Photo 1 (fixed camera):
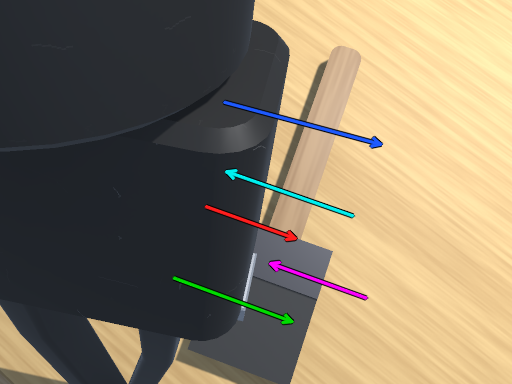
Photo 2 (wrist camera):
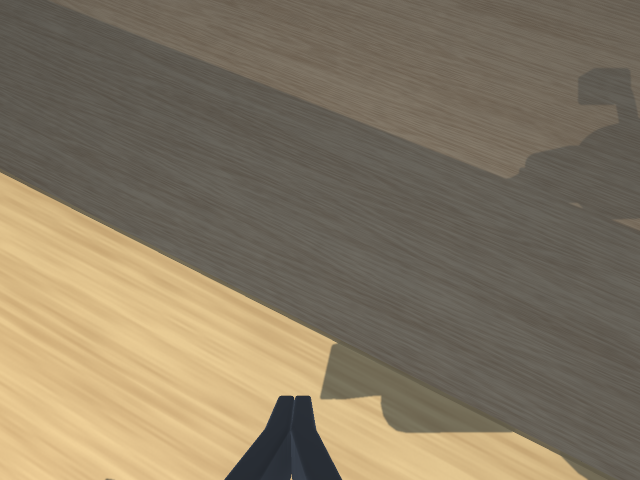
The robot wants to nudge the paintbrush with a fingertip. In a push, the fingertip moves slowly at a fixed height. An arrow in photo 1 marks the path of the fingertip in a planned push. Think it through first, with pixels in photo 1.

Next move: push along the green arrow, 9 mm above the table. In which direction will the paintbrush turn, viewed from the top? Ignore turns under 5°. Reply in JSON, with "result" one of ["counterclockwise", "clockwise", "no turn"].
Center of mass: (283, 235)
Path: (174, 278) to (291, 321)
Looking along the push, its line passes 41 mm right of the center of mass.
Pushing on the right turns it counterclockwise.
Answer: {"result": "counterclockwise"}
